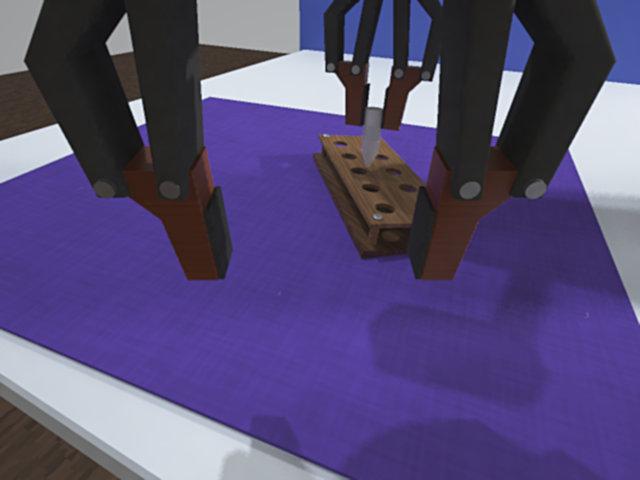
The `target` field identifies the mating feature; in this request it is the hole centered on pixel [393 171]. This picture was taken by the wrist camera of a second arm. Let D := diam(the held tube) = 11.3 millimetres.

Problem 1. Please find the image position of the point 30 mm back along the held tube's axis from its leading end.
[373, 120]

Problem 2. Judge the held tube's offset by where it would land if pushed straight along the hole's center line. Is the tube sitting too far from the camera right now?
No

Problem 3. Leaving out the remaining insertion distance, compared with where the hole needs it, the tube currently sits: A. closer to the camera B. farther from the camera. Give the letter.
A

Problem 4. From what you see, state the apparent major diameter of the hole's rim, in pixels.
17 px

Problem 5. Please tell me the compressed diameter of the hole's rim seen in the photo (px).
6 px

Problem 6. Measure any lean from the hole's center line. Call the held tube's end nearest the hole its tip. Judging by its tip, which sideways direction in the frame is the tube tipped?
Right

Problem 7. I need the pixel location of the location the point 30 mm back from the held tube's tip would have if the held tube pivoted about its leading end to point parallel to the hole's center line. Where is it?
[376, 121]

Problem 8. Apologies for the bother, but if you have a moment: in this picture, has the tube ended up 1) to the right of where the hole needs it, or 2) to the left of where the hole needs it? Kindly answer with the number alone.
2

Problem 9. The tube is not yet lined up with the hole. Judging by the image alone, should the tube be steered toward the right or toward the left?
Toward the right

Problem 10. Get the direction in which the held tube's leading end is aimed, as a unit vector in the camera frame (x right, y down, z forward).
[-0.05, 0.86, 0.51]

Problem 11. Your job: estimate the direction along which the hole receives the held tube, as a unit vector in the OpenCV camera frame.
[-0.11, 0.82, 0.56]

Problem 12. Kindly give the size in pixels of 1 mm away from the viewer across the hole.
0.5

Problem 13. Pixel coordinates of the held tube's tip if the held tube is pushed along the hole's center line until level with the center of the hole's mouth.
[366, 175]

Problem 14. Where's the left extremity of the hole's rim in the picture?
[385, 169]

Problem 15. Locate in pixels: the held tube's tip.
[368, 166]

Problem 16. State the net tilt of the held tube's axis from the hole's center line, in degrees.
5 deg
